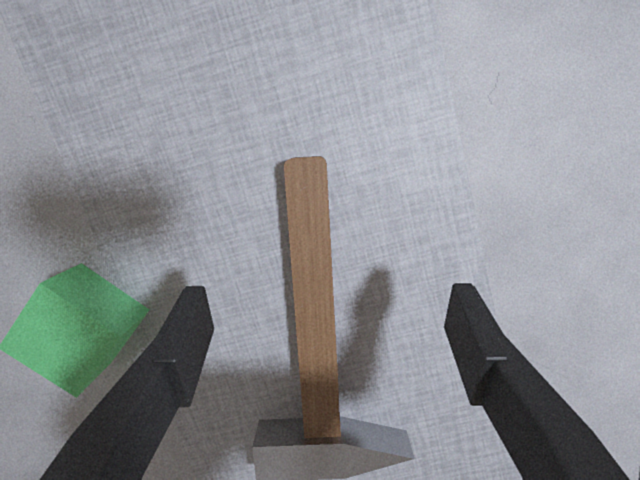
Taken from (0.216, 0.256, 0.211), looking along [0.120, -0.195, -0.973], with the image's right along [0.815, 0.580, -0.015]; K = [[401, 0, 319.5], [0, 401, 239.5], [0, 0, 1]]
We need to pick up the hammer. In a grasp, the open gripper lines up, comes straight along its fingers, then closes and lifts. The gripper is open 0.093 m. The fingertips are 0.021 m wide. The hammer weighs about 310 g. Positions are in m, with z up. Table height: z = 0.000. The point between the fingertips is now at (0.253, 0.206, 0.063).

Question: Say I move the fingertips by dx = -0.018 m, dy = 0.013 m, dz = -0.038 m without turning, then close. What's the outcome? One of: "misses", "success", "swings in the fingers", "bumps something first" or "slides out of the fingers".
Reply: misses

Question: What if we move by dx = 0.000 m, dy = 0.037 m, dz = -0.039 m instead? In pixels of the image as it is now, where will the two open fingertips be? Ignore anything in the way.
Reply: (275, 216) and (474, 213)
